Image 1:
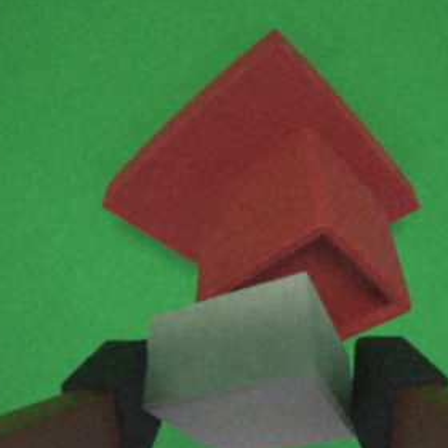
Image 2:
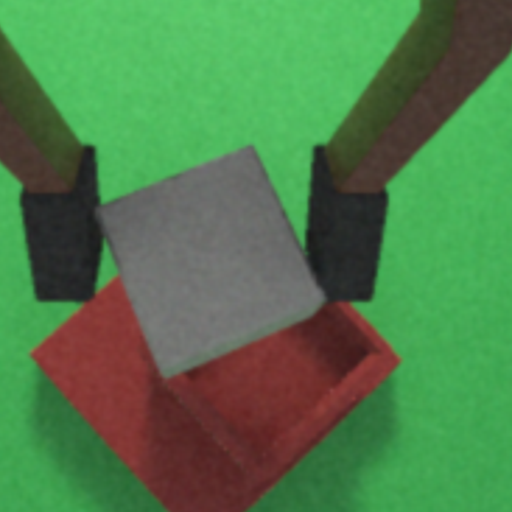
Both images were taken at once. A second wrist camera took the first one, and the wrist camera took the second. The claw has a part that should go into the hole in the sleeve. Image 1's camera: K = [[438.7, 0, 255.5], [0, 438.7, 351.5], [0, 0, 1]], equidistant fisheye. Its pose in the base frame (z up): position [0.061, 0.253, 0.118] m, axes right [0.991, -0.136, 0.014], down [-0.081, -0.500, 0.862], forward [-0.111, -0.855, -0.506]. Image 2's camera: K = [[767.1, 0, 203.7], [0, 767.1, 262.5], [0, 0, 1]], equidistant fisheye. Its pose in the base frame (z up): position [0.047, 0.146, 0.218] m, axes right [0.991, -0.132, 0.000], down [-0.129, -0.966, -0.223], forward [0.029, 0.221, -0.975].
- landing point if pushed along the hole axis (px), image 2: (207, 291)
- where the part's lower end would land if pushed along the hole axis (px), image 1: (256, 273)
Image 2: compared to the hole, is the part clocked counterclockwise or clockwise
clockwise
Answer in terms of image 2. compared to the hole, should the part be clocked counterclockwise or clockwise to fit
counterclockwise
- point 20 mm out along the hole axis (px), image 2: (275, 338)
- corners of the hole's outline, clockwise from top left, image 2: (159, 346), (269, 246), (371, 353), (263, 457)
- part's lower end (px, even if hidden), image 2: (207, 276)
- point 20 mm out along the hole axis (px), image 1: (314, 377)
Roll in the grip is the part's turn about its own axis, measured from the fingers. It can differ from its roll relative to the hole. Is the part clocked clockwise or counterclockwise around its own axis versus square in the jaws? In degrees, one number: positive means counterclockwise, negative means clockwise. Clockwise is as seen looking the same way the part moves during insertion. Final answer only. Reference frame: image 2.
23
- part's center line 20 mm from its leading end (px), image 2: (207, 252)
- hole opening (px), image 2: (266, 350)
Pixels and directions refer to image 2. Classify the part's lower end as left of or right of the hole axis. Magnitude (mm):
left, 13.0 mm
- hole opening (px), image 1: (307, 306)
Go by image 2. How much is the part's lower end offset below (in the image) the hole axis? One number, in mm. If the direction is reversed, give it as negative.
-13.1
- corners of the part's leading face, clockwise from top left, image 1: (158, 314), (302, 272), (343, 351), (226, 377)
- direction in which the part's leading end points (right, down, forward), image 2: [0.00, 0.22, 0.97]
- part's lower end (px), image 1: (257, 333)
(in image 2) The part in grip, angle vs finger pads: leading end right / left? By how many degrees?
0°
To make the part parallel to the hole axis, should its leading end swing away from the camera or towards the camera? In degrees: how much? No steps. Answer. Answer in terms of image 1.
0°
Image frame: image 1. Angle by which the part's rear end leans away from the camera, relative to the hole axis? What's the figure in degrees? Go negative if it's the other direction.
0
